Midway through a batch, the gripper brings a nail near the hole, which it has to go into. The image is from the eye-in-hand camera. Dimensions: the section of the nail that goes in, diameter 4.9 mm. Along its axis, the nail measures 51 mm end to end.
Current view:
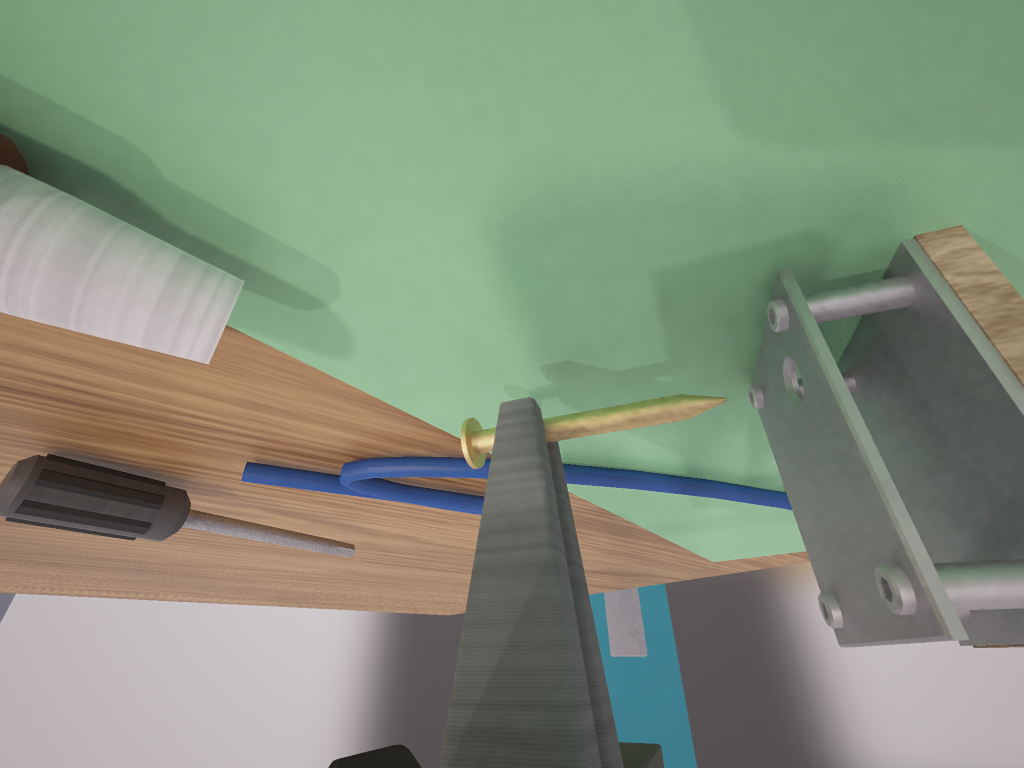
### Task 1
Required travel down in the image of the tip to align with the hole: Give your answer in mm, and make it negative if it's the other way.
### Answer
-1.3
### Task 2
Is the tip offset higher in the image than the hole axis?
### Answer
No
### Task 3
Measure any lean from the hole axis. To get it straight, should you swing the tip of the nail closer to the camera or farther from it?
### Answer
farther
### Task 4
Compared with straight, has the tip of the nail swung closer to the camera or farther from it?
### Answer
closer
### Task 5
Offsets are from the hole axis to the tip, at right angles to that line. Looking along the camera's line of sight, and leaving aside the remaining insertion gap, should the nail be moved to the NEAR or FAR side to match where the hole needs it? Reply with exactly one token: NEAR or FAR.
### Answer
NEAR
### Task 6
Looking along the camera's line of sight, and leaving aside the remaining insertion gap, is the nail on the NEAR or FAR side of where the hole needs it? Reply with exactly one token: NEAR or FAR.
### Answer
FAR
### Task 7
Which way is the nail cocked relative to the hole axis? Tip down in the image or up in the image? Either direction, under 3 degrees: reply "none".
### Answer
none
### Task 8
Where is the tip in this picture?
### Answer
(726, 399)
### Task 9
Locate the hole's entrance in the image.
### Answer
(792, 381)
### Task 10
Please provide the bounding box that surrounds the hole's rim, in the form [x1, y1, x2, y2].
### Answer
[785, 362, 800, 400]
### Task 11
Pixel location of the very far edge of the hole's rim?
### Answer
(786, 382)
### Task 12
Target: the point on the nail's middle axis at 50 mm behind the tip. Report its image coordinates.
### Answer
(475, 442)
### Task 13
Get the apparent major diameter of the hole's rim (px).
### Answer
39 px
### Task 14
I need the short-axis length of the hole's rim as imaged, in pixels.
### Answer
13 px
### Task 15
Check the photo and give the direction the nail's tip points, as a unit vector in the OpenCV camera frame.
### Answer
[0.93, -0.20, -0.30]
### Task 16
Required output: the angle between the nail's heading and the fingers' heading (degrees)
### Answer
90 degrees
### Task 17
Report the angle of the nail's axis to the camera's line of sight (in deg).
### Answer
82 degrees
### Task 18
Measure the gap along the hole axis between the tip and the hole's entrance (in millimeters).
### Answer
10.5 mm
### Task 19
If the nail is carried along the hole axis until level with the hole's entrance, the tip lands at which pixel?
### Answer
(791, 389)
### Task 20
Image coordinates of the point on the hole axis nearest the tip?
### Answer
(726, 391)
